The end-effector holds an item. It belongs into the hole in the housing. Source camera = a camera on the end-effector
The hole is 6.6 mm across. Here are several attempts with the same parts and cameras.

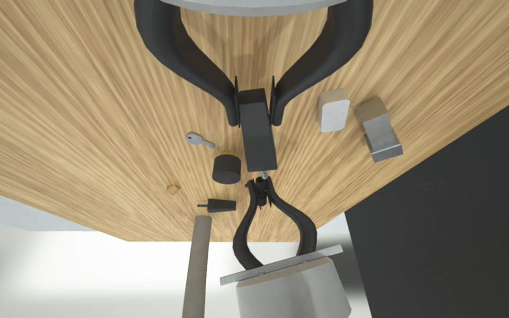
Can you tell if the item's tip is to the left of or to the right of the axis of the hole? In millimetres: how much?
right, 4.2 mm
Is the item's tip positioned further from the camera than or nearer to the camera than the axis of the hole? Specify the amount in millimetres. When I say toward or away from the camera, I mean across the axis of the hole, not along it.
nearer, 1.2 mm
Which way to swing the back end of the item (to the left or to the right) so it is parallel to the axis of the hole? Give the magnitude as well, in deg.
right, 5°
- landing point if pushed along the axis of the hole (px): x=264, y=180

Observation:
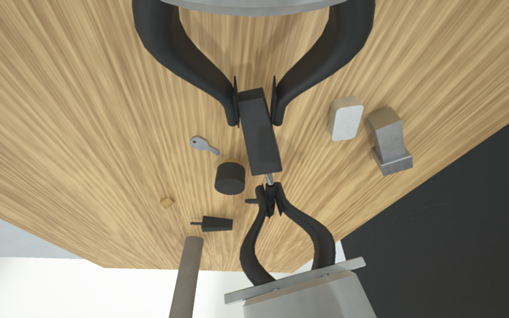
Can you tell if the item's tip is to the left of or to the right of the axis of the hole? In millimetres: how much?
left, 0.3 mm
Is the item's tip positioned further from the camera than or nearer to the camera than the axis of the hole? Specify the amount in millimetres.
further, 1.6 mm
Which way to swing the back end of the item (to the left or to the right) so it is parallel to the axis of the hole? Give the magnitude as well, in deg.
right, 12°
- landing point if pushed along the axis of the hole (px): x=270, y=183

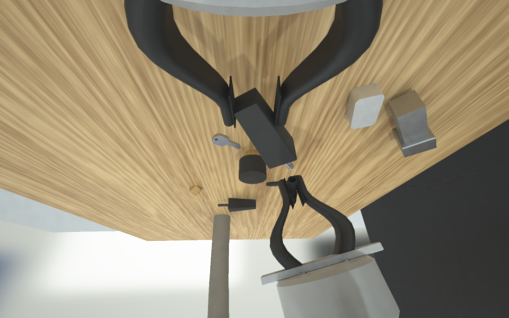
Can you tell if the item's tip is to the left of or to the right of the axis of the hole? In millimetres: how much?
left, 2.1 mm
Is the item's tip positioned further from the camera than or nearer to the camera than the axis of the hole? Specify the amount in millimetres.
further, 3.5 mm
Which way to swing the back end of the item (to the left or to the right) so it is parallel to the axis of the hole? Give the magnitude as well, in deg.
right, 22°
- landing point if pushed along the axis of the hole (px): x=290, y=176

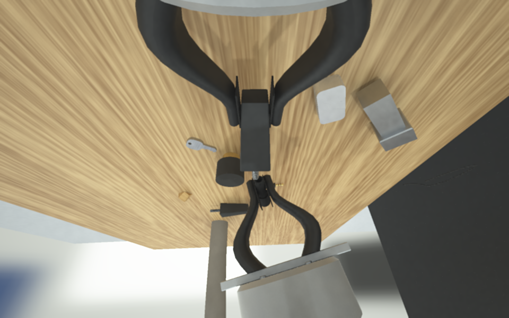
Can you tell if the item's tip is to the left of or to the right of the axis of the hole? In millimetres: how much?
left, 2.3 mm
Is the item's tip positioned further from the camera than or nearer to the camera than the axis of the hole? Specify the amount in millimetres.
further, 2.1 mm
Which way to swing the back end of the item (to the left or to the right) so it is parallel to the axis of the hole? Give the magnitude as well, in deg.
left, 10°
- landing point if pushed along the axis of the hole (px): x=255, y=178

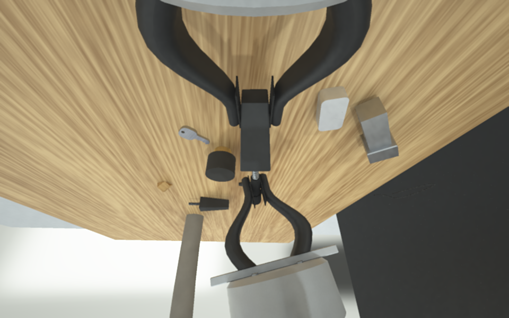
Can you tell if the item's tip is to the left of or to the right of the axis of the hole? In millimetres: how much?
0.0 mm
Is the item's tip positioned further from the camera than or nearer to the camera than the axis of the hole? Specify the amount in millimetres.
0.0 mm
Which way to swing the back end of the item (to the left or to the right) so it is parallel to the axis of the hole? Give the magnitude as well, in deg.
0°
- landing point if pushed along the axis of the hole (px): x=255, y=177

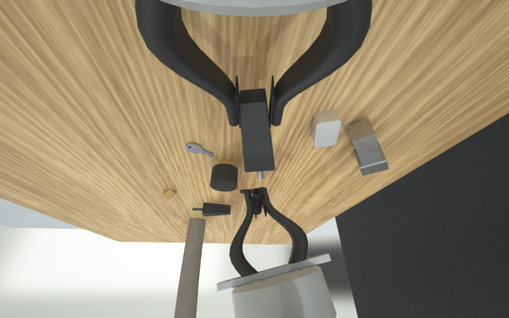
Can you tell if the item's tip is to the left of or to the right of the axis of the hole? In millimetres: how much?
right, 4.1 mm
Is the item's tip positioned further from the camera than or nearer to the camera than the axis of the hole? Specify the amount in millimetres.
nearer, 0.2 mm
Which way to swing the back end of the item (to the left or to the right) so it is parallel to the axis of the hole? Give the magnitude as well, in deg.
right, 5°
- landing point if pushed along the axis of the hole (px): x=260, y=191

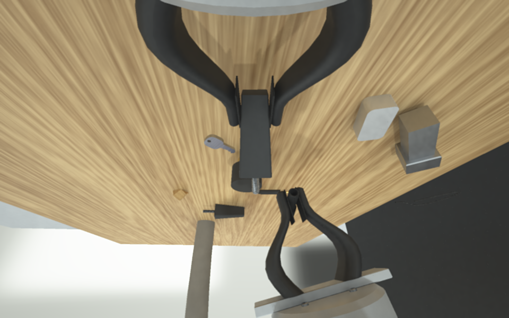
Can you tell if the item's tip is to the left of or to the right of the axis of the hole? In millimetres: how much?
left, 31.7 mm
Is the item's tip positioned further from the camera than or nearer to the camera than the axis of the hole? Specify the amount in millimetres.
nearer, 5.9 mm
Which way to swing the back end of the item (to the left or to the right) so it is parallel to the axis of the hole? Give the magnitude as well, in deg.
right, 3°
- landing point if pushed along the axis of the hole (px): x=255, y=192

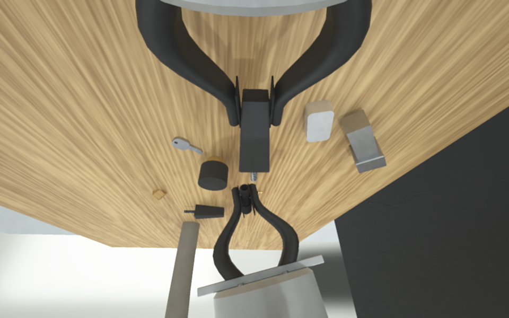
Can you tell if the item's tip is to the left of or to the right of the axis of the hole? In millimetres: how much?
right, 8.9 mm
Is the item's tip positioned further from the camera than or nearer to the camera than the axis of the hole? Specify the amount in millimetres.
further, 1.5 mm
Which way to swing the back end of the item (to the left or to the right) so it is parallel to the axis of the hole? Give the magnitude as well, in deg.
left, 1°
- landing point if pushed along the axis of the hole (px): x=253, y=185
